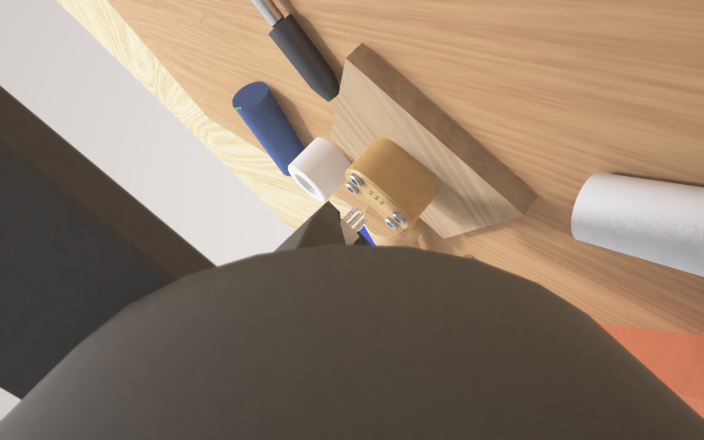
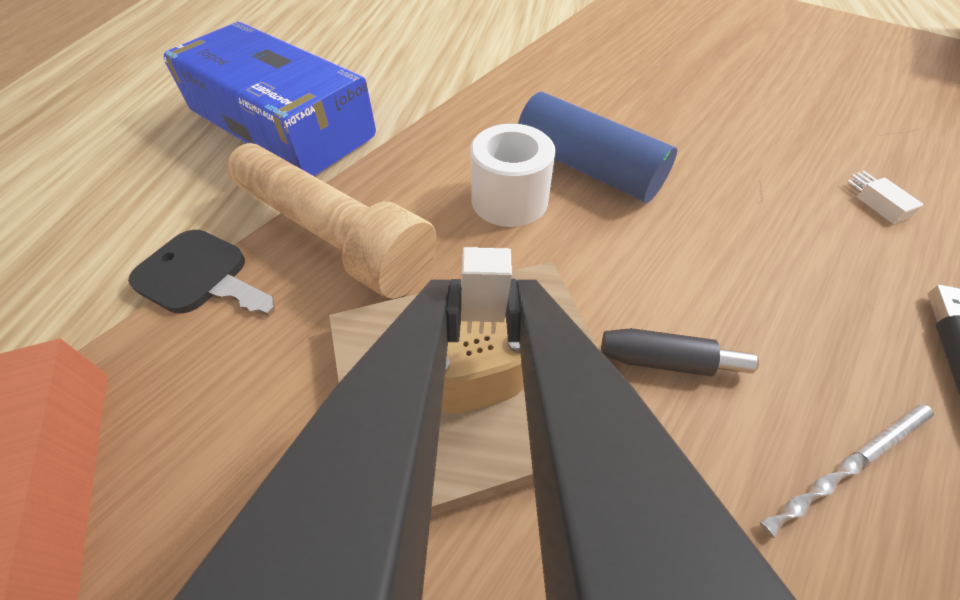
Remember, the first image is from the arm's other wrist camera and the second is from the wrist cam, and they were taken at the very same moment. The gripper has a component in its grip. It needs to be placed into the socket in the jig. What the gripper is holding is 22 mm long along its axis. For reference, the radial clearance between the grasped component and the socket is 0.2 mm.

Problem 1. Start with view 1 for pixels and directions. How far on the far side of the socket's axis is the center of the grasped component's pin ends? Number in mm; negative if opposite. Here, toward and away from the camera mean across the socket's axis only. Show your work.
View 1: tip at (361, 213), socket at (377, 198)
View 2: tip at (481, 326), socket at (477, 345)
Let g be the gap along the axis, d the offset away from view 1's camera, and s the offset to the right in view 1
s ≈ -0.7 mm
In view 1 it looks 7.4 mm out along the axis: 0.95 g + 0.31 d = 7.4
In view 2 it looks 4.0 mm out along the axis: 0.52 g + 0.82 d - 0.23 s = 4.0
Solving: g = 7.9 mm, d = -0.3 mm
Answer: -0.3
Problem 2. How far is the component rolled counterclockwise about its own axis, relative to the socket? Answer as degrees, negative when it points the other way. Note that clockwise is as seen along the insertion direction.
-17
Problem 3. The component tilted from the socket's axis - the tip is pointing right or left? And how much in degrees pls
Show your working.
Tip at (361, 213)
10 mm back along its center line: (340, 234)
If it were straight, that would be at (341, 235)
The difference has a component of 1.2 px left
At about 3.0 px/mm, that's 1.2 / 3.0 = 0.4 mm
Its rear end leans asin(0.4 / 10) = 2° that way, so its tip points right
Answer: right, 2 degrees
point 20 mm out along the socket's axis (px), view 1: (338, 241)
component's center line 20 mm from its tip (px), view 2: (486, 268)
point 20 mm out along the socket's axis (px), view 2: (476, 291)
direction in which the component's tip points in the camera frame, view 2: [-0.05, 0.59, 0.81]
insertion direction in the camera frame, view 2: [0.00, 0.61, 0.79]
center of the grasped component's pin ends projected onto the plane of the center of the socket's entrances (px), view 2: (481, 346)
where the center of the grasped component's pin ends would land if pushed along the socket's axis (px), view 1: (375, 196)
